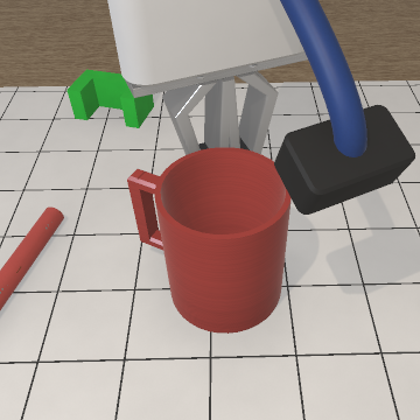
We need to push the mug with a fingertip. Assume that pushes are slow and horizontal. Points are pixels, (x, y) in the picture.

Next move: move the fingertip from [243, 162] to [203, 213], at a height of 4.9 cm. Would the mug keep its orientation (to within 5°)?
No
